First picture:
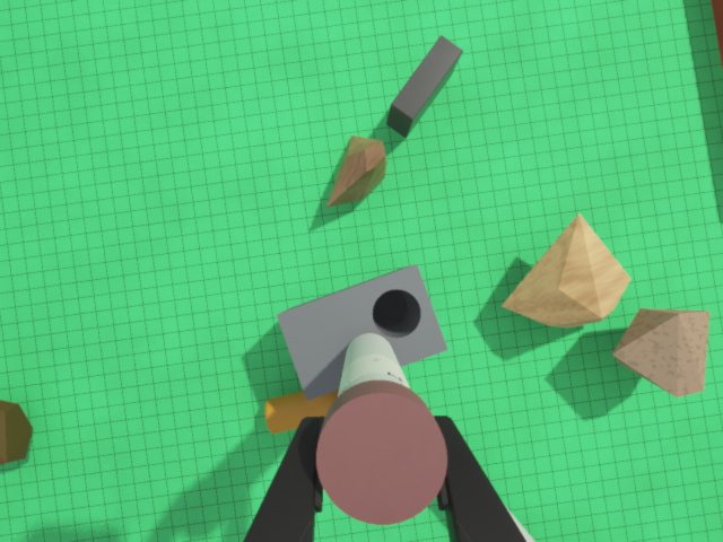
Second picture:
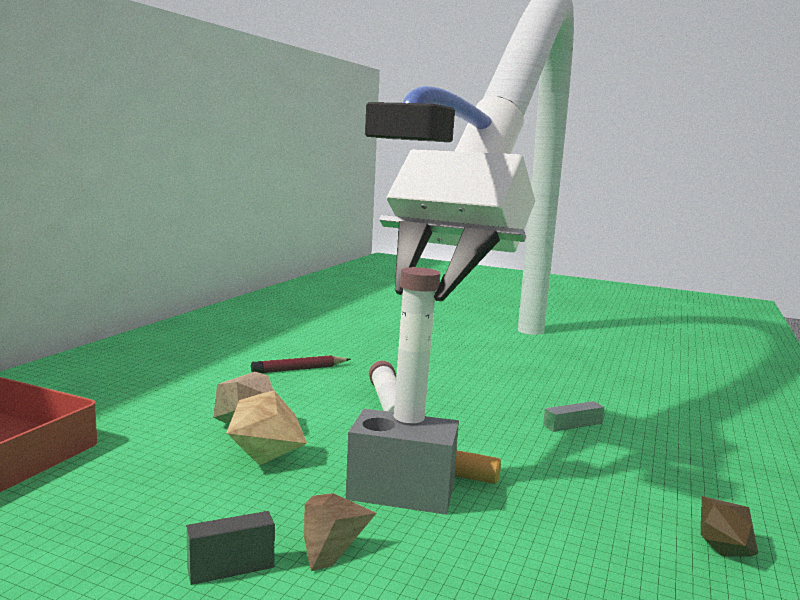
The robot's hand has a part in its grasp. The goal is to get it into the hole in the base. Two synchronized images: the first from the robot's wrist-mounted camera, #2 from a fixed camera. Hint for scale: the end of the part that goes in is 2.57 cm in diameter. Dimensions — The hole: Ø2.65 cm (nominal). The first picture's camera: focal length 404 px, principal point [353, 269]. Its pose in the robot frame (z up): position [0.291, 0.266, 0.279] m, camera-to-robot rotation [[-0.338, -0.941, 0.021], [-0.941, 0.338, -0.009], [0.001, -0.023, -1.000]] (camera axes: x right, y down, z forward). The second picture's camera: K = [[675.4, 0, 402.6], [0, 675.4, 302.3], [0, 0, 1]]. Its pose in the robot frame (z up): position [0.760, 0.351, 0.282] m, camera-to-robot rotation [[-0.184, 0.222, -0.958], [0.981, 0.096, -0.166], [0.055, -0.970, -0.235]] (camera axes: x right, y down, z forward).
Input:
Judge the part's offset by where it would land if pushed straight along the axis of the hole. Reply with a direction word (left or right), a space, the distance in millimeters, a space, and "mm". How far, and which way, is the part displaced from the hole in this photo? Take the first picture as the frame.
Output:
left 15 mm

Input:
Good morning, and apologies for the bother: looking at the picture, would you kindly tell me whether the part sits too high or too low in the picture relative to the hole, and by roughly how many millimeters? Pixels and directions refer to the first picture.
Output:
Too low, by 23 mm

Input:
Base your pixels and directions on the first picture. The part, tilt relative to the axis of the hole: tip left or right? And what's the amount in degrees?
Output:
1.1 degrees right

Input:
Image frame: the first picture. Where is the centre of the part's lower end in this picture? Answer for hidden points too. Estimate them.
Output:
[369, 356]

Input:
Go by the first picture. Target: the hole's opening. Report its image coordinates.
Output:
[396, 313]

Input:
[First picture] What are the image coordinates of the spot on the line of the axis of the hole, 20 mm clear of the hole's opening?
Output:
[401, 317]

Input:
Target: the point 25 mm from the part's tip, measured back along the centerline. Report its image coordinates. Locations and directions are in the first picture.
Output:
[370, 367]

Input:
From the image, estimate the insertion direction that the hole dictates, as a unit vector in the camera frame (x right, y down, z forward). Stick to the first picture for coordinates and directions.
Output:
[0.00, 0.02, 1.00]

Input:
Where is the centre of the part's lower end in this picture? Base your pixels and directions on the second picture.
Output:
[409, 417]

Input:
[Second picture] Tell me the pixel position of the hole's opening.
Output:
[378, 424]

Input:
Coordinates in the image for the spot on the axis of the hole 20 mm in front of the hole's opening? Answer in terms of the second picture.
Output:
[380, 401]

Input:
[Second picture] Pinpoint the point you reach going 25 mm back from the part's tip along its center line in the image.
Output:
[411, 389]

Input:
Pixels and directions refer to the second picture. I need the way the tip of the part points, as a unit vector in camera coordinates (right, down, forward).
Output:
[-0.07, 0.97, 0.24]

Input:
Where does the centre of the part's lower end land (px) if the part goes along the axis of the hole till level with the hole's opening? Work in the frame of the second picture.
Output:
[409, 419]

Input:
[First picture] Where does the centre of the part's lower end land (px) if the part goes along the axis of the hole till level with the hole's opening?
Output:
[369, 356]
